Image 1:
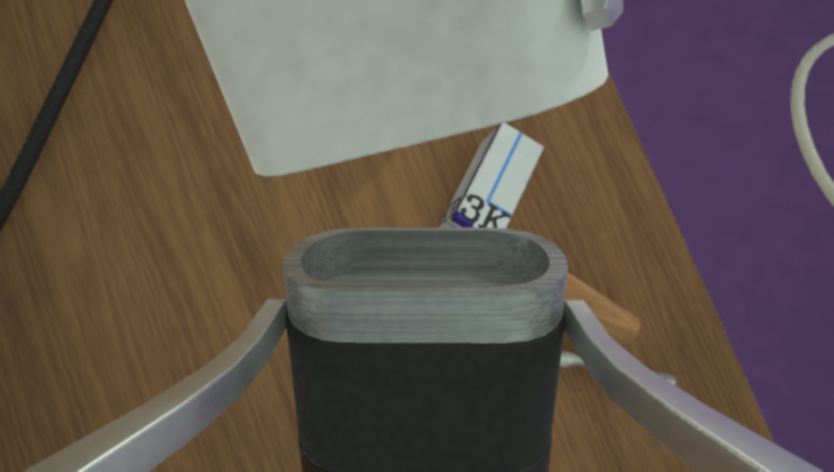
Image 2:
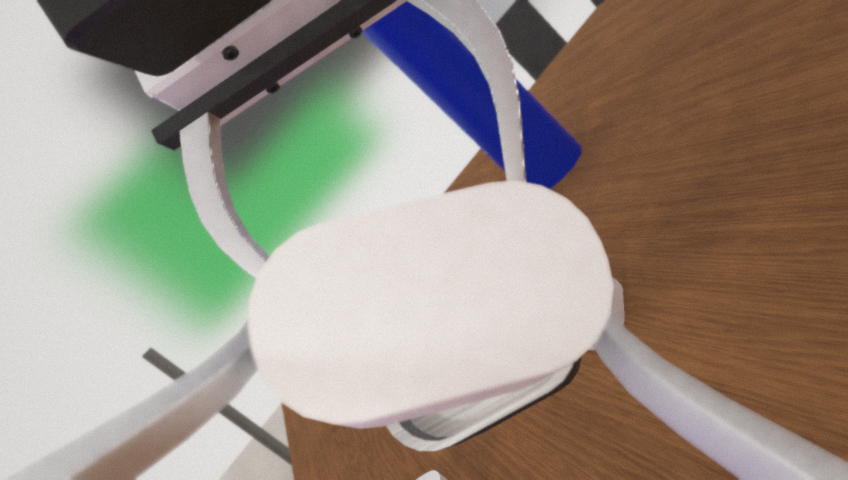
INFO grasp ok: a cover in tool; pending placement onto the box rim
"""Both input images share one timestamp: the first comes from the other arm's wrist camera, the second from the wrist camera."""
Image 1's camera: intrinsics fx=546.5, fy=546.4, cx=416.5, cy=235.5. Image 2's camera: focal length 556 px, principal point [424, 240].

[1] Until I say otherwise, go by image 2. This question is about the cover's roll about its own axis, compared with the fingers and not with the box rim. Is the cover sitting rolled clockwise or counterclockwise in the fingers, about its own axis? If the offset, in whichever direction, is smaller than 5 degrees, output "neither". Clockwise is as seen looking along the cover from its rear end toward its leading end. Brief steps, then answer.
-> Across its leading end, its midline runs from [297, 364] to [561, 297]
Square in the fingers, that would run from [295, 332] to [568, 329]
So it's rolled about 14° counterclockwise
Answer: counterclockwise
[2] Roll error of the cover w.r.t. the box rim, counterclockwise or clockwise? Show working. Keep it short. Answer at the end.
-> Across its leading end, its midline runs from [297, 364] to [561, 297]
Matched to the box rim, that would run from [306, 395] to [548, 270]
So it's rolled about 13° clockwise
Answer: clockwise
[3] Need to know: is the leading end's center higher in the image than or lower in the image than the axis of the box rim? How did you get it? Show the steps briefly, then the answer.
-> Leading end at [431, 330], box rim at [470, 366]
Gap along the axis ≈ 27.0 mm
Pushed straight on, it lands at [459, 339]
Its miss has a component of 27.0 px up in the image
Scale that way ≈ 4.02 px/mm
Offset = 27.0 / 4.02 = 6.7 mm
Answer: higher
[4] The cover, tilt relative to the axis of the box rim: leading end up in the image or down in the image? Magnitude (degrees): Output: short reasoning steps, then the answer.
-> Leading end at [431, 330]
30 mm back along its center line: [431, 295]
If it were straight, that would be at [382, 315]
The difference has a component of 19.1 px up in the image
At about 6.24 px/mm, that's 19.1 / 6.24 = 3.1 mm
Its rear end leans asin(3.1 / 30) = 6° that way, so its leading end points down in the image
Answer: down, 6 degrees
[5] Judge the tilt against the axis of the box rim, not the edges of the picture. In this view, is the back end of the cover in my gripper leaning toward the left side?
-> No
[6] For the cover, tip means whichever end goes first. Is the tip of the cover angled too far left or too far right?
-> Too far left
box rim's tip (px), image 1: [424, 255]
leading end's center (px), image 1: [421, 122]
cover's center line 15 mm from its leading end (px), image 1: [393, 26]
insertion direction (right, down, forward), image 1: [0.00, 0.92, 0.39]
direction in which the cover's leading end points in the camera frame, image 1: [0.28, 0.90, 0.34]
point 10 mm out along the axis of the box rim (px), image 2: [462, 365]
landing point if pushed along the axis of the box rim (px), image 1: [421, 272]
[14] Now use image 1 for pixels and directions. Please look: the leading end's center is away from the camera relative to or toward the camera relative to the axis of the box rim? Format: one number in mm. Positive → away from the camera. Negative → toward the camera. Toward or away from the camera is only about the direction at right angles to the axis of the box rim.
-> -7.3
